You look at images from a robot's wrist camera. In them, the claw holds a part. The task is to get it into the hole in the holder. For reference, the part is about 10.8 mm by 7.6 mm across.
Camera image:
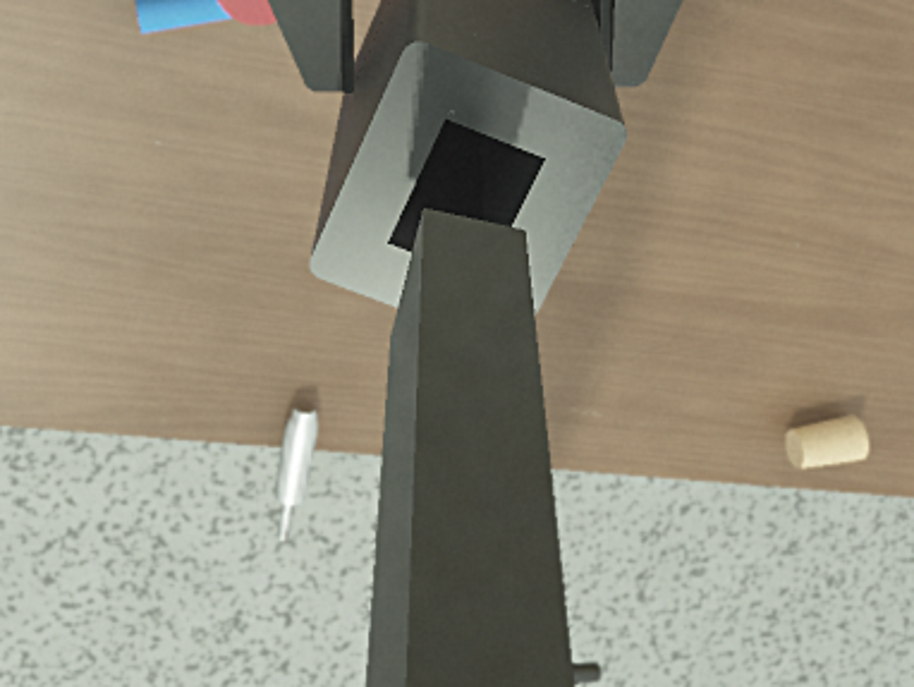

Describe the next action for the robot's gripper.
Roll the part 10° clockwise, as seen from its tail end. Move the part 0.7 mm right and 1.6 mm towards the camera. Then guide it straight in.
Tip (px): (456, 282)
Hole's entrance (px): (465, 201)
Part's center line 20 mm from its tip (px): (458, 439)
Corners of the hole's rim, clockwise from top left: (445, 118), (545, 158), (484, 280), (387, 243)
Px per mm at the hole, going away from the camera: 11.3
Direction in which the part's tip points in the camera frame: [-0.01, -0.37, 0.93]
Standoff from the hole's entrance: 10.4 mm
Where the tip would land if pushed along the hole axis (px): (457, 219)
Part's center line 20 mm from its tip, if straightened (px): (456, 441)
